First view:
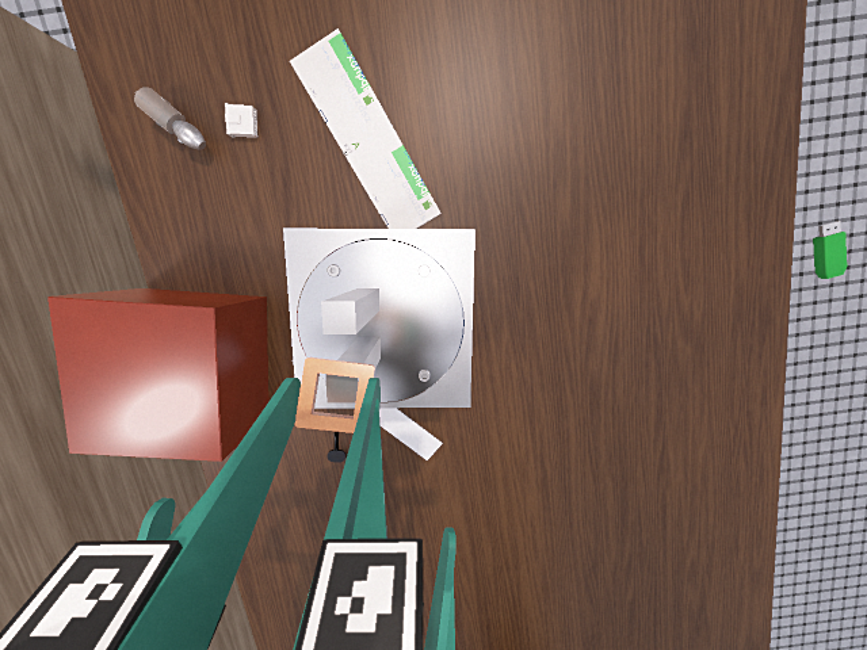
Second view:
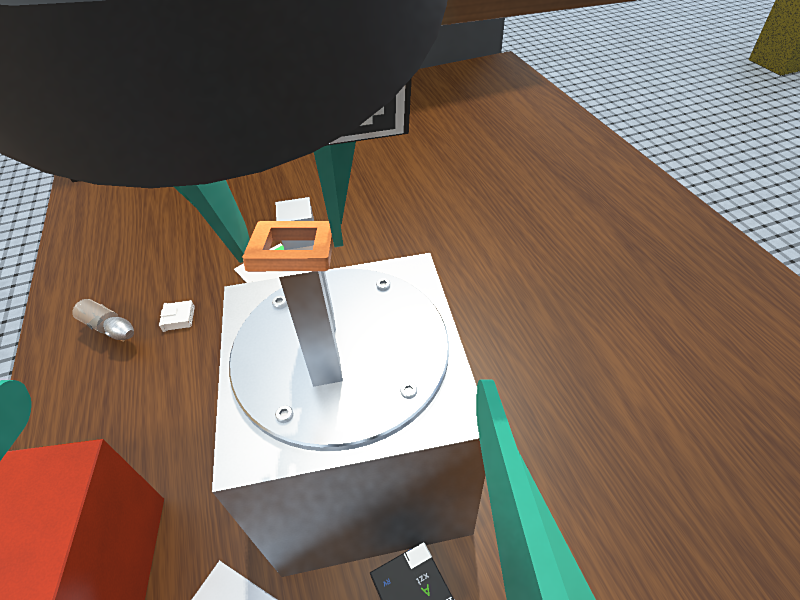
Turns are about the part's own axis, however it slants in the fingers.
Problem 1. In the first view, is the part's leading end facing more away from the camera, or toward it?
away
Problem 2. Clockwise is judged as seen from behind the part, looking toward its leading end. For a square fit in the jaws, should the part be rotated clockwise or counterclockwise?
counterclockwise
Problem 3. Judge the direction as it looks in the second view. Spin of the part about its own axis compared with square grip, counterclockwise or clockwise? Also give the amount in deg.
clockwise, 8 degrees
